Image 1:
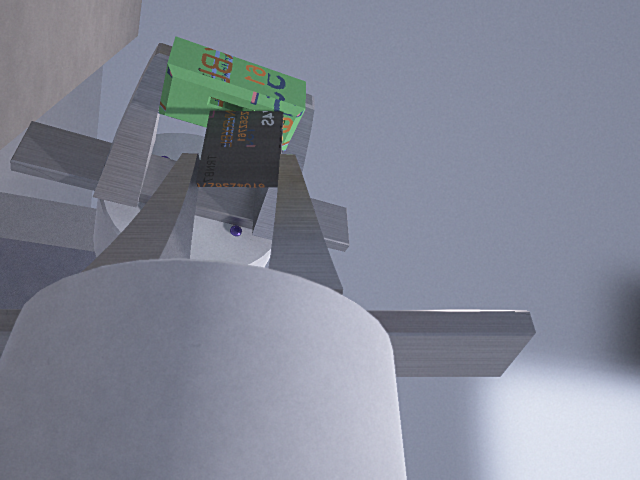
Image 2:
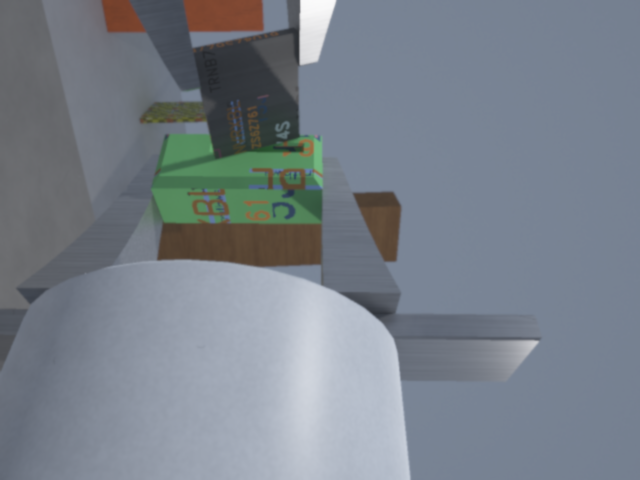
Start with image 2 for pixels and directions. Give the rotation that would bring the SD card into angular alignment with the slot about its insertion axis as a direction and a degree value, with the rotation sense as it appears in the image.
clockwise 21.4 deg
